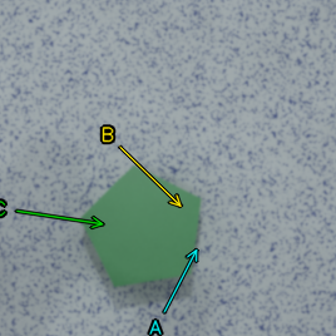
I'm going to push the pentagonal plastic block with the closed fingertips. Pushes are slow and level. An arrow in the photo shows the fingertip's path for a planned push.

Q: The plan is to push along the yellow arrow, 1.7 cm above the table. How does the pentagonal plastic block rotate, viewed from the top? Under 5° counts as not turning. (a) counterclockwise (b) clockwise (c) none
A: b
